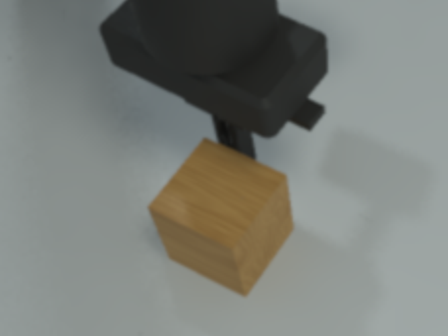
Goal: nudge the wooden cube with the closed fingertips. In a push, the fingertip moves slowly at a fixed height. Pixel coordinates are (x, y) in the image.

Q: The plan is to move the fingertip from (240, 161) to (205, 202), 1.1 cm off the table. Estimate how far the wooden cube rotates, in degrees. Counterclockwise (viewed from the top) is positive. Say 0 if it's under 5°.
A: 23
